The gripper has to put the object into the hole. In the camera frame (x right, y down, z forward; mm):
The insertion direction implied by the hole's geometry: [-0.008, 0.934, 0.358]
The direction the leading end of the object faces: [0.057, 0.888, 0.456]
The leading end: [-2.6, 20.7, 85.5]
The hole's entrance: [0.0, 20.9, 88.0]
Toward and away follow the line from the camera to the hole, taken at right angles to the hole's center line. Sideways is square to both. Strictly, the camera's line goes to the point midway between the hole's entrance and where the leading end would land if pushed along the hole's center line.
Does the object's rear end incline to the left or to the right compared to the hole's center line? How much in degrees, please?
Left, 3.8°
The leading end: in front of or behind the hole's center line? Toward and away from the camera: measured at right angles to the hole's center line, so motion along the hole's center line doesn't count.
In front
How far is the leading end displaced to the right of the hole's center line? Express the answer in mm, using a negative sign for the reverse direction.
-2.6
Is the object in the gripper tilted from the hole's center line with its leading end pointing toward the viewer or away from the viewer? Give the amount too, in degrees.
Away, 6.1°
